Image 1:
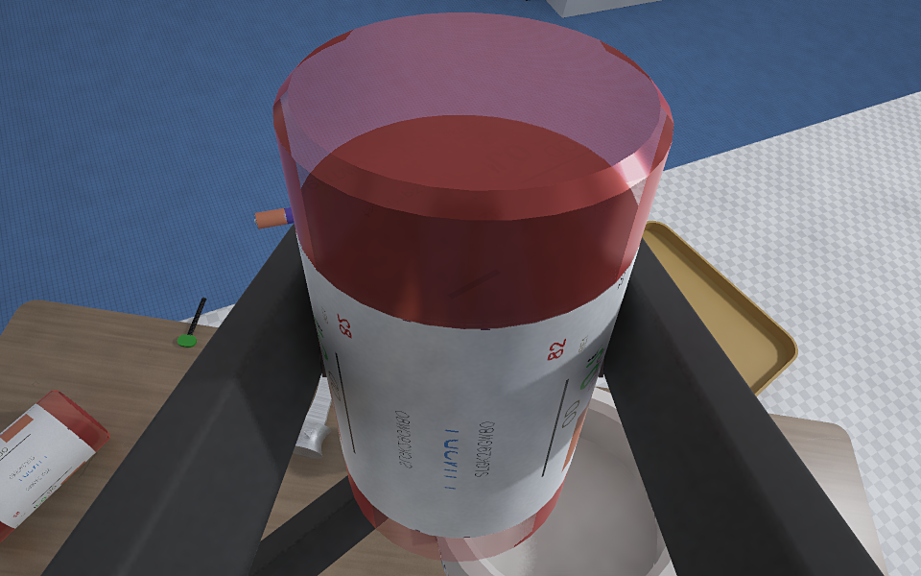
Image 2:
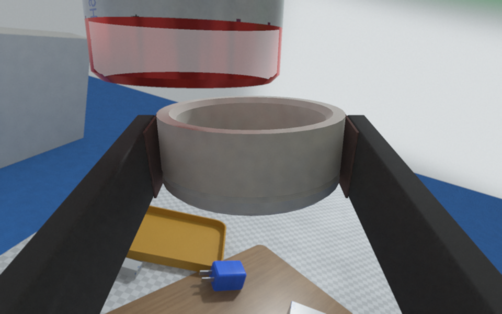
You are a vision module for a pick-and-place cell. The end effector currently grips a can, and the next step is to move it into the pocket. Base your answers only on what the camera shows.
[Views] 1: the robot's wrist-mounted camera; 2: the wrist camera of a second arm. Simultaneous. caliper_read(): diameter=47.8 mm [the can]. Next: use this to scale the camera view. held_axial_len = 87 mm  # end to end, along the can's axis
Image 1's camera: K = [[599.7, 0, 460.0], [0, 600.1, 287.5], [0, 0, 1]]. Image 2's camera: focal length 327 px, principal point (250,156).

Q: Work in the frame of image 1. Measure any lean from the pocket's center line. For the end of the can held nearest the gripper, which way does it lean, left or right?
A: right
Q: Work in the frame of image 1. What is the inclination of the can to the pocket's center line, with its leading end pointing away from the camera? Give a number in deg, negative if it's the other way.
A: 0.7
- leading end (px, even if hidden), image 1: (456,454)
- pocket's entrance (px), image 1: (564,485)
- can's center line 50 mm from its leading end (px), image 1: (464,299)
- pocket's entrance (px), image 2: (250,109)
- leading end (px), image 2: (190,78)
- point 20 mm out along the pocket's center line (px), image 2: (250,47)
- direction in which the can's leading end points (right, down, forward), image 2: [-0.03, 0.95, 0.32]
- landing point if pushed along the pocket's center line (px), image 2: (192,123)
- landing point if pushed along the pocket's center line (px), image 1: (456,482)
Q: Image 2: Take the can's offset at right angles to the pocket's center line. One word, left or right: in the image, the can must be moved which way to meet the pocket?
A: right
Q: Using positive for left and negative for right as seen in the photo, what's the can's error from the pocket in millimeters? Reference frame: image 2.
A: +17.8 mm
